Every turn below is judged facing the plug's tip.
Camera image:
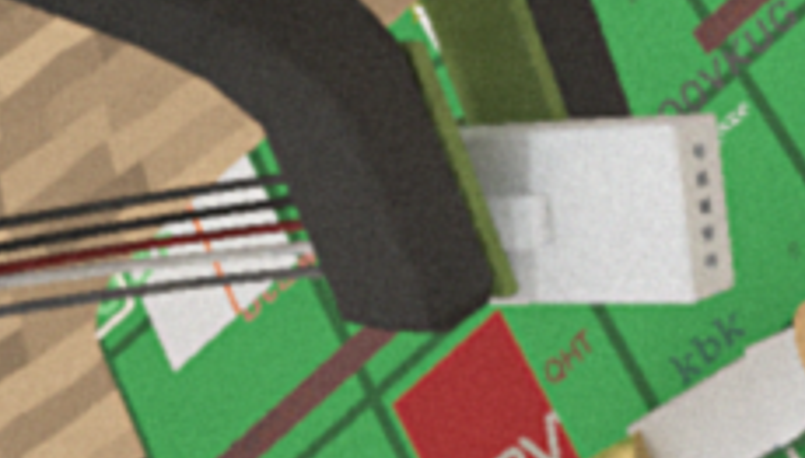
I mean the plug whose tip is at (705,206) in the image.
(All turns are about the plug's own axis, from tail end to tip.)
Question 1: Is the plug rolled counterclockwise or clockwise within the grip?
Clockwise
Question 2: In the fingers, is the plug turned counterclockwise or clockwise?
Clockwise
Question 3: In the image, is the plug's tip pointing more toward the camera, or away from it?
Toward
